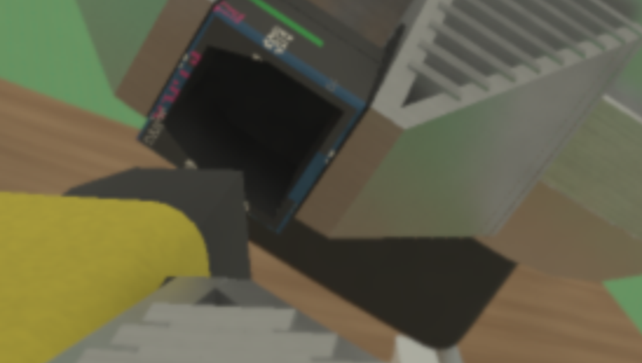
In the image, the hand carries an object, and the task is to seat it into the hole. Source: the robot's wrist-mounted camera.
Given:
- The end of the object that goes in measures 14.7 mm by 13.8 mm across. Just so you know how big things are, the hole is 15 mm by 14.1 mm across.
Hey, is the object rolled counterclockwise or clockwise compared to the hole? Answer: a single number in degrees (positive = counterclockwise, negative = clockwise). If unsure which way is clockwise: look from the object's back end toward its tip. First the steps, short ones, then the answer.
Across its tip, its midline runs from (78, 242) to (250, 252)
Matched to the hole, that would run from (87, 195) to (239, 298)
So it's rolled about 35° counterclockwise
Answer: 35
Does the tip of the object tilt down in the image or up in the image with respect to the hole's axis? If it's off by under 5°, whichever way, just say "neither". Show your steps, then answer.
Tip at (162, 247)
10 mm back along its center line: (120, 300)
If it were straight, that would be at (124, 303)
The difference has a component of 2.9 px up in the image
At about 12.38 px/mm, that's 2.9 / 12.38 = 0.2 mm
Its back end leans asin(0.2 / 10) = 1° that way, so its tip points down in the image
Answer: neither
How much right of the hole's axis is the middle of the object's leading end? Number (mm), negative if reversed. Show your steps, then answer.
Tip at (162, 247), hole at (245, 125)
Gap along the axis ≈ 24.6 mm
Pushed straight in, it lands at (230, 148)
Its miss has a component of 16.6 px left
Scale that way ≈ 9.64 px/mm
Offset = 16.6 / 9.64 = 1.7 mm
Answer: -1.7
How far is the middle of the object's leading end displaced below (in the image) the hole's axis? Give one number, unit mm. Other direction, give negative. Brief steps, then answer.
Tip at (162, 247), hole at (245, 125)
Gap along the axis ≈ 24.6 mm
Pushed straight in, it lands at (230, 148)
Its miss has a component of 23.2 px down in the image
Scale that way ≈ 9.44 px/mm
Offset = 23.2 / 9.44 = 2.5 mm
Answer: 2.5
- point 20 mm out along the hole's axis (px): (194, 199)
